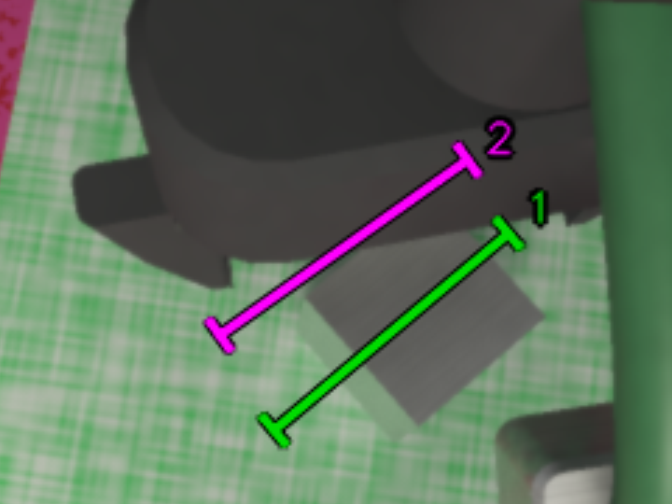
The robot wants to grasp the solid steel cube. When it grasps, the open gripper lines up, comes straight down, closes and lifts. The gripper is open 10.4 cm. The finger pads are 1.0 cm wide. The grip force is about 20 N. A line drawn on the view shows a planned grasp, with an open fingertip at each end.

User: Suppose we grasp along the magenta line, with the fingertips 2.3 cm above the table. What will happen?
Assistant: The fingers miss it, and close on air.
